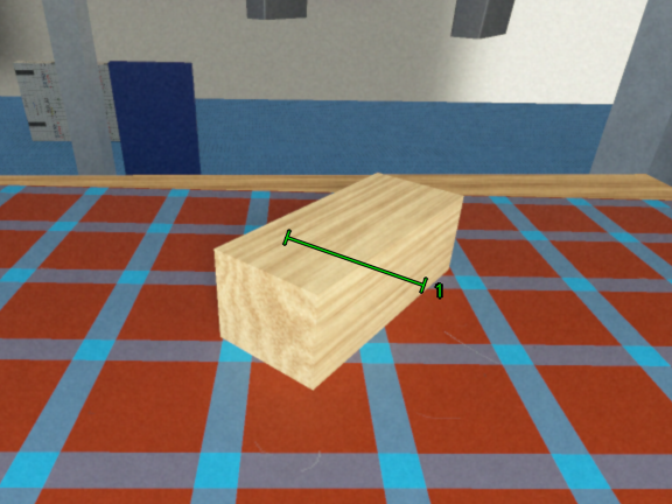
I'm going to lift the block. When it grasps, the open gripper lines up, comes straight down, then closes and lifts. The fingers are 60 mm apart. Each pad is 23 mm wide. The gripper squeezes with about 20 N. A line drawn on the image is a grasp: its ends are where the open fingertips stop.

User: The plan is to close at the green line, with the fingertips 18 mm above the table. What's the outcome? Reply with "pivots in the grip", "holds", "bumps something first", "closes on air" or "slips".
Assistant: holds
